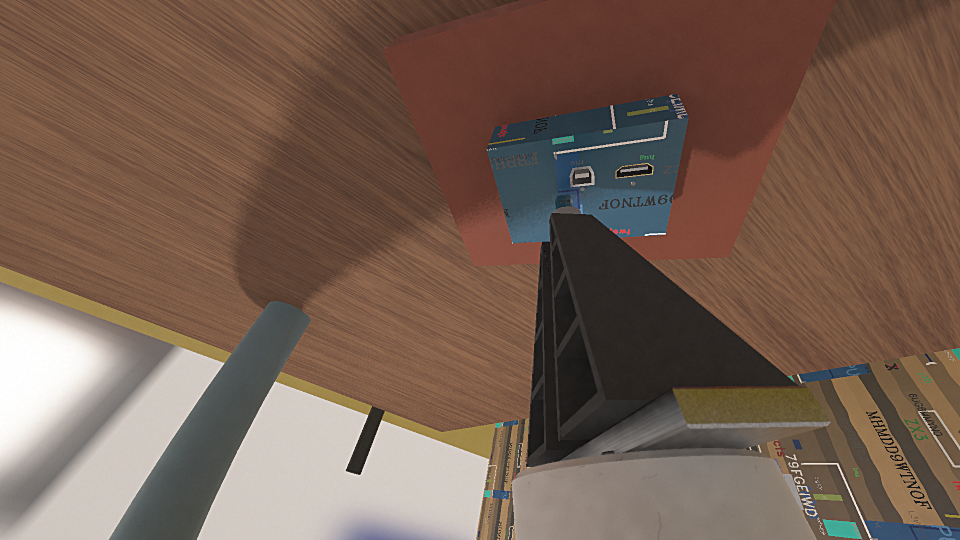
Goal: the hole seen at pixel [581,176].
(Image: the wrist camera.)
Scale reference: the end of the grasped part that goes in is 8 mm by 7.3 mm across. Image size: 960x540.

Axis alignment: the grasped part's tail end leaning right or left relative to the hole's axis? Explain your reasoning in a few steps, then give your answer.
Tip at (563, 201)
10 mm back along its center line: (565, 213)
If it were straight, that would be at (562, 214)
The difference has a component of 2.9 px right
At about 2.19 px/mm, that's 2.9 / 2.19 = 1.3 mm
Its tail end leans asin(1.3 / 10) = 7° that way, so its tip points left
=> Right
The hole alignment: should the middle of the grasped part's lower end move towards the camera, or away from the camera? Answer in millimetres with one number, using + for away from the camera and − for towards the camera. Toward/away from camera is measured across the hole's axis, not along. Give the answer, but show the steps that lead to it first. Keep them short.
Tip at (563, 201), hole at (581, 176)
Gap along the axis ≈ 6.4 mm
Pushed straight in, it lands at (563, 193)
Its miss has a component of 16.0 px away from the camera
Scale that way ≈ 1.75 px/mm
Offset = 16.0 / 1.75 = 9.1 mm
=> -9.1
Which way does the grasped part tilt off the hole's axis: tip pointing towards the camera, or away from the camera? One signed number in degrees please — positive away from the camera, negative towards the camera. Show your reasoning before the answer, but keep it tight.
If it were straight, the grasped part would be seen about 37° from end-on
It's seen about 34° from end-on
Its tail end leans 37 - 34 = 3° towards the camera, so its tip points away from the camera
=> 3
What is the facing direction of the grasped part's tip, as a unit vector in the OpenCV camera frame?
[0.07, -0.72, 0.69]
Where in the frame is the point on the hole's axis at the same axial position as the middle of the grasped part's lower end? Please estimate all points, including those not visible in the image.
(581, 184)
